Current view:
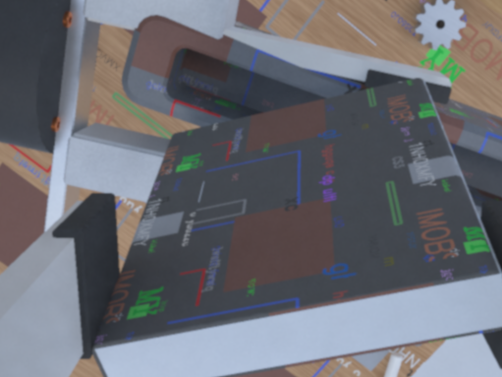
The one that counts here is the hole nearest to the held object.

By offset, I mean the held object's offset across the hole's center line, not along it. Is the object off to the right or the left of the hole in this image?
The right
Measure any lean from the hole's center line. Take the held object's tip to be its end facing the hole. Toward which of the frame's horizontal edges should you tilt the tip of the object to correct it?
Toward the bottom edge
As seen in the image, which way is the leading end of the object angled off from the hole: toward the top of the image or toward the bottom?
top
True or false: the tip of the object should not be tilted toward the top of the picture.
True
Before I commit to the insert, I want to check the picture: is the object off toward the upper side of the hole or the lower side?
It's off toward the lower side in the picture.
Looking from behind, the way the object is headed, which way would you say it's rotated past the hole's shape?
Counterclockwise.
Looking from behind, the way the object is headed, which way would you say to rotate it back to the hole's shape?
Clockwise.
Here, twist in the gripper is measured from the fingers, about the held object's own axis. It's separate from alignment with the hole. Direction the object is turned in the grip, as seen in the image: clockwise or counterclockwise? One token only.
counterclockwise
